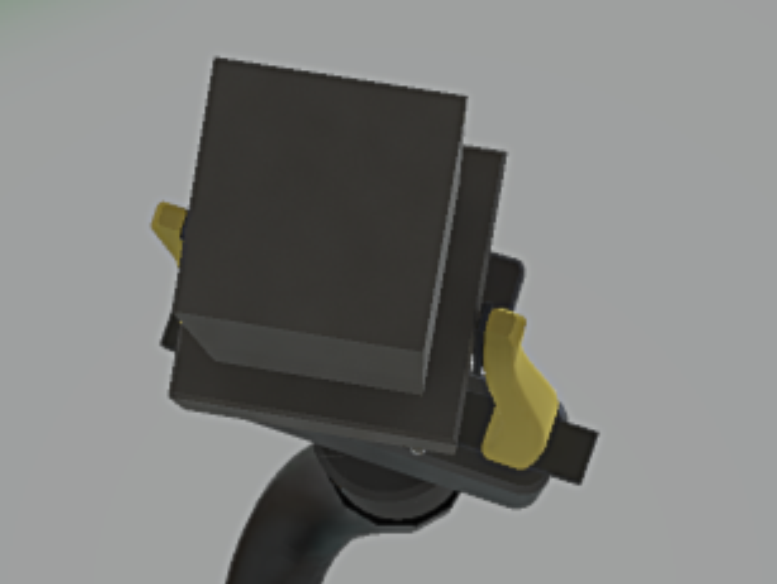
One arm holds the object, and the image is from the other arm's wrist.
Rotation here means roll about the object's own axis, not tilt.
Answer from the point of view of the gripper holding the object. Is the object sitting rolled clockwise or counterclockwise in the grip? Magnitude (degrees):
clockwise, 9°

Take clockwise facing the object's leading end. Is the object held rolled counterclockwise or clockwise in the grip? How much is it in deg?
counterclockwise, 9°

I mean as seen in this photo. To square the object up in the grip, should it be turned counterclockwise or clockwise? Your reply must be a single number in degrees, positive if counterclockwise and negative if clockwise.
-9
